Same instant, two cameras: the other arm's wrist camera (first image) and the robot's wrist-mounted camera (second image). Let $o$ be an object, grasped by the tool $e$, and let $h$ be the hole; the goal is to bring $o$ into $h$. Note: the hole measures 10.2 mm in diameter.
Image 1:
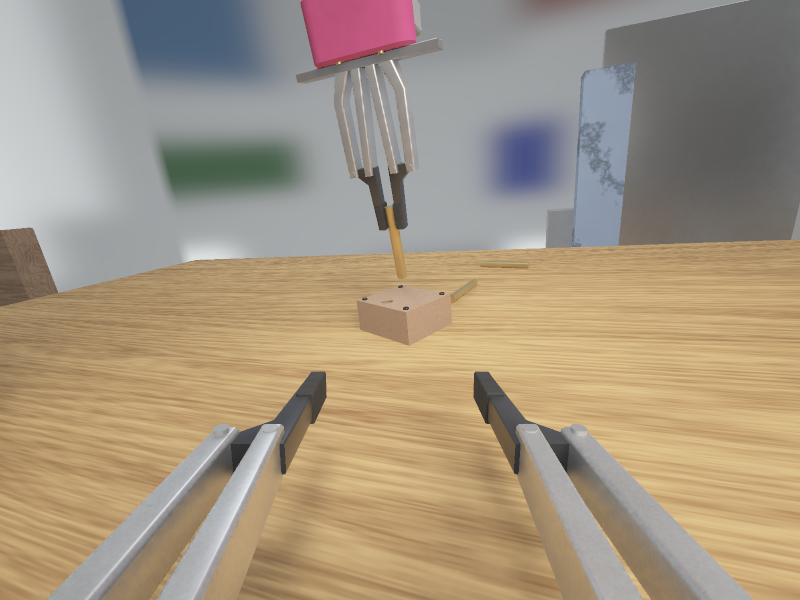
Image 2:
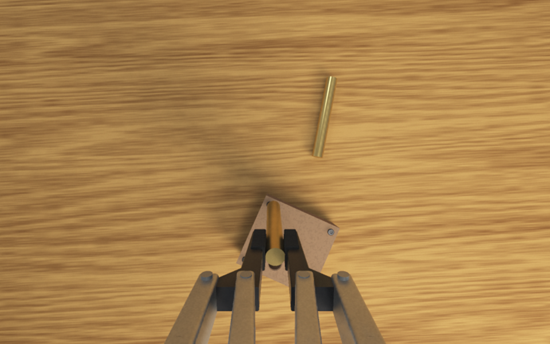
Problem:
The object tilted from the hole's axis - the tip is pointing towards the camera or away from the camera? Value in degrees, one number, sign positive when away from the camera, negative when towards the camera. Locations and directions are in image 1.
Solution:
+14
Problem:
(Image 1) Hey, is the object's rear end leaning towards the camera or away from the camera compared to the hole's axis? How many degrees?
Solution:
towards, 14 degrees
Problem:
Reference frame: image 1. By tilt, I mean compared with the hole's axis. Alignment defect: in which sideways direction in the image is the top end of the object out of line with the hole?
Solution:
Left
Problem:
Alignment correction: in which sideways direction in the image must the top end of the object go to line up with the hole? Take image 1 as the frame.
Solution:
Right
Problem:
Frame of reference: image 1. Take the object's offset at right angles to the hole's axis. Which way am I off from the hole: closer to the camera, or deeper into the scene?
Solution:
Deeper into the scene.
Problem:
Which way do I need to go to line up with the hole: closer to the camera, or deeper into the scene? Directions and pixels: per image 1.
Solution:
Closer to the camera.
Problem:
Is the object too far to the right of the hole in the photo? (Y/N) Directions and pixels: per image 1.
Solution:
Y
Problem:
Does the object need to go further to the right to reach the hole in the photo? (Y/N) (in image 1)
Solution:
N
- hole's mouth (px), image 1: [386, 301]
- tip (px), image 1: [402, 276]
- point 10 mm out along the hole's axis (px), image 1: [385, 290]
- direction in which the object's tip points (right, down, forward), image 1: [0.16, 0.84, 0.51]
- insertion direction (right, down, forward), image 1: [0.09, 0.95, 0.29]
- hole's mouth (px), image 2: [274, 263]
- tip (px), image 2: [273, 207]
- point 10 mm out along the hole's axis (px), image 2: [274, 267]
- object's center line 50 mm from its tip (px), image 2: [274, 238]
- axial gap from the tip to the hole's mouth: 11.1 mm
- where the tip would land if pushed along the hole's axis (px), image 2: [273, 205]
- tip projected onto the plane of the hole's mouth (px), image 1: [403, 287]
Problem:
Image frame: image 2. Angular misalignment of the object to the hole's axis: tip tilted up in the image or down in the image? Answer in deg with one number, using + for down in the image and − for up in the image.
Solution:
-15
